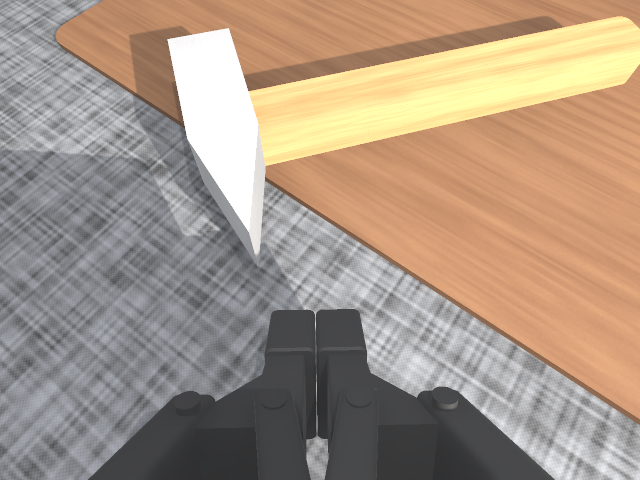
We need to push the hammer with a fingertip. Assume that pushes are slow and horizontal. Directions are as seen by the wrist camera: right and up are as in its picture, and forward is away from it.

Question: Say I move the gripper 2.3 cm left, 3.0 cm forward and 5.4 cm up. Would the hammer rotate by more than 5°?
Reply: Yes
